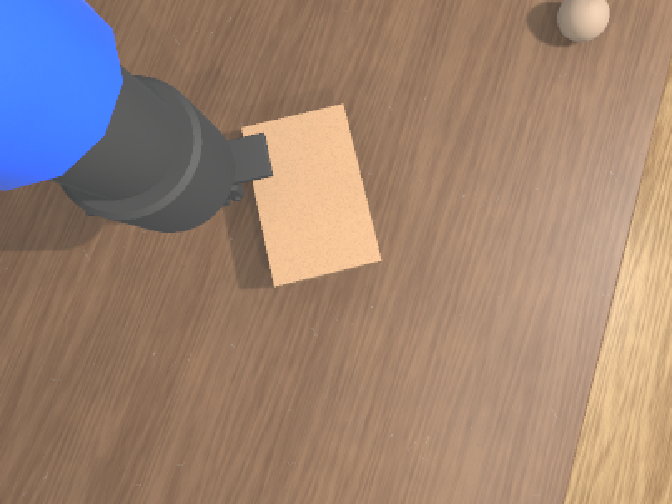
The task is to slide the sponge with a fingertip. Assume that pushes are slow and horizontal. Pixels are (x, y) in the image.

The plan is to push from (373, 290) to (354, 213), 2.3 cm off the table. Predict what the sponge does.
It slides, and turns counterclockwise by about 10° (seen from above).
